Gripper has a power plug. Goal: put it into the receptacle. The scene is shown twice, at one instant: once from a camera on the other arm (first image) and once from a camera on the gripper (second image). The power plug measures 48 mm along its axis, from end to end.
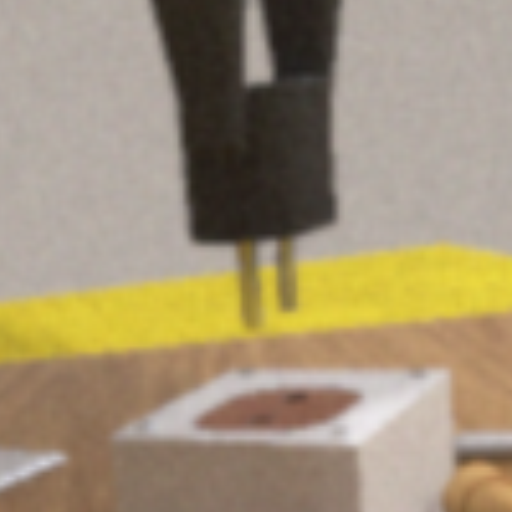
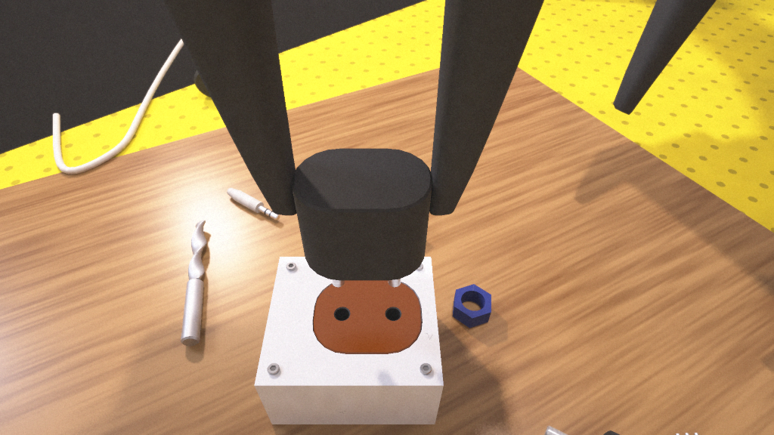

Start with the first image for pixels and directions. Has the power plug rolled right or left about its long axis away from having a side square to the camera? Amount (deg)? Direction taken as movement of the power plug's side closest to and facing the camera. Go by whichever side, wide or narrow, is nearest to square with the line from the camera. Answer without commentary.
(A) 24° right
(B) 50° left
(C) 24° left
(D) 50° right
C
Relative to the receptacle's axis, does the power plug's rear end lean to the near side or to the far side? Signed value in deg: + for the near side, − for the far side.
0
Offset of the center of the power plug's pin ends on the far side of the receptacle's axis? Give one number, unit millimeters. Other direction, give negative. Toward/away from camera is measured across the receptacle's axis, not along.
0
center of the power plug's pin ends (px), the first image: (271, 319)
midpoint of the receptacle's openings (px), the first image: (278, 408)
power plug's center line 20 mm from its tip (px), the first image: (263, 223)
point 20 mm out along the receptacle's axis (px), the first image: (271, 316)
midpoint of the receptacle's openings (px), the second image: (367, 313)
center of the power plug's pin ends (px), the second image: (366, 282)
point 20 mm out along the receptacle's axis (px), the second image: (366, 281)
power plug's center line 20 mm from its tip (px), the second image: (365, 244)
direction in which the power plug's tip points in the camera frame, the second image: [0.00, 0.70, 0.72]
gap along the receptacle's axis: 19 mm
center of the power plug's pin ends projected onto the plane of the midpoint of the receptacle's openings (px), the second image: (367, 313)
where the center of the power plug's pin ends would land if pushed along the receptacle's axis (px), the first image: (278, 408)
